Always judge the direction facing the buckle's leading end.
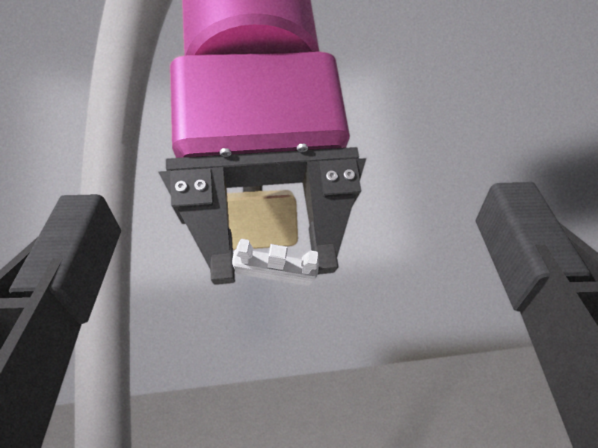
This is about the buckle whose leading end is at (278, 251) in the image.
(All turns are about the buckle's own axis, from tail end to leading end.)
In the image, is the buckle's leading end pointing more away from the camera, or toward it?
toward

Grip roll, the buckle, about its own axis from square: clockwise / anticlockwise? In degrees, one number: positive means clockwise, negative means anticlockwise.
15
